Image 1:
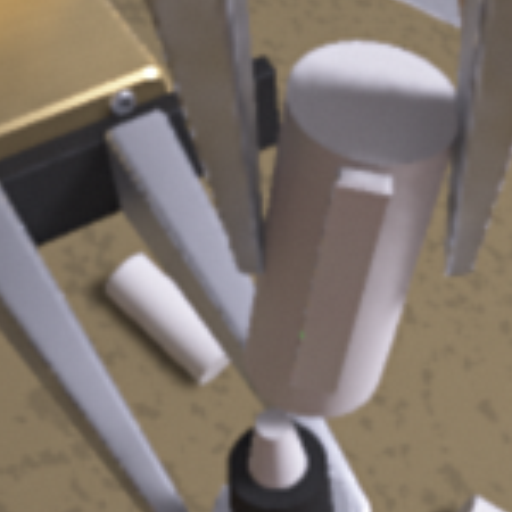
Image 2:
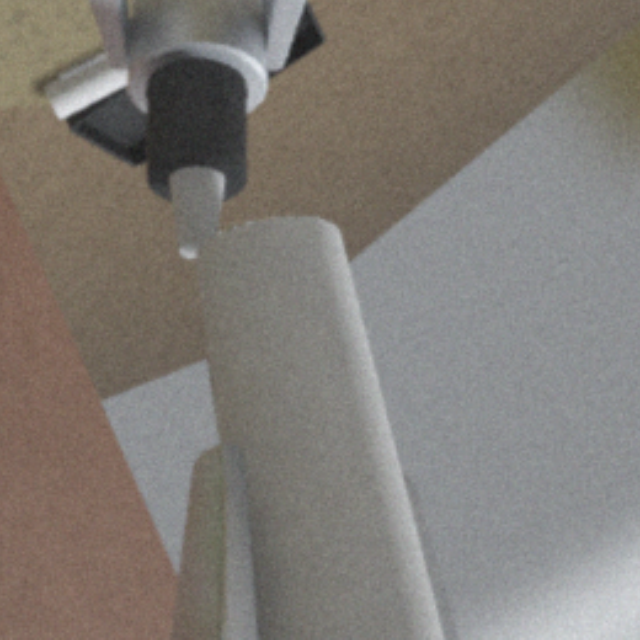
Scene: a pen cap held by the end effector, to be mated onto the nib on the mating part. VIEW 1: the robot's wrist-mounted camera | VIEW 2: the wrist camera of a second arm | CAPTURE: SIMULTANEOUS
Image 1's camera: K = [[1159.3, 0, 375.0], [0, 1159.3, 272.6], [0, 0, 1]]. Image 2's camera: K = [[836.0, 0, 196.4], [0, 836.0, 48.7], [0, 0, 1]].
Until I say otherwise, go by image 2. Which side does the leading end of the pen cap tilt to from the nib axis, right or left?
left
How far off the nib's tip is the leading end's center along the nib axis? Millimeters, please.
1.6 mm
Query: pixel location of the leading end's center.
[267, 246]
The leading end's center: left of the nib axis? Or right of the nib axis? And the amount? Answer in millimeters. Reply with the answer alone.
right, 9.0 mm
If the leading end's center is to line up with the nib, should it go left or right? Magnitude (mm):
left, 9.0 mm
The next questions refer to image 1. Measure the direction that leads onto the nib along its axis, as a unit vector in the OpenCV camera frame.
[-0.02, 0.63, 0.78]
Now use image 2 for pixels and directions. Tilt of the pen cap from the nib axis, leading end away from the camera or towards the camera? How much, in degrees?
towards, 5°
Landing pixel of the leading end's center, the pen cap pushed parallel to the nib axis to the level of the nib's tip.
[266, 234]
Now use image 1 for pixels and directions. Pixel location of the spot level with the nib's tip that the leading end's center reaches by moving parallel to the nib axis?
[313, 367]
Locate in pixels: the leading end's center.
[312, 360]
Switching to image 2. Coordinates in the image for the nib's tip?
[196, 251]
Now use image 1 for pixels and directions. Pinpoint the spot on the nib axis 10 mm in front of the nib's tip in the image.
[269, 380]
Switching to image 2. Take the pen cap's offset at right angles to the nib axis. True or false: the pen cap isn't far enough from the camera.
True
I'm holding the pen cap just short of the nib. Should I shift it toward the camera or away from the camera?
I should shift it away from the camera.
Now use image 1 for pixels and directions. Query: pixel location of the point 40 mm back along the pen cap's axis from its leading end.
[363, 148]
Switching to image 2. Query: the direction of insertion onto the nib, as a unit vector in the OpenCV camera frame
[0.00, -0.77, 0.63]
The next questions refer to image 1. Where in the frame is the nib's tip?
[273, 422]
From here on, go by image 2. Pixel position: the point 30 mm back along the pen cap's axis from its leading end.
[321, 516]
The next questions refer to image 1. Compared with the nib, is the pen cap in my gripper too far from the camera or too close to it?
It's too far from the camera.
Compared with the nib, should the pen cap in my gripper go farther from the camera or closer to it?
It should go closer to the camera.
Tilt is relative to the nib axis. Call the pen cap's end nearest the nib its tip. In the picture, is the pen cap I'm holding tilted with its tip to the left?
Yes
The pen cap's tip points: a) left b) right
a
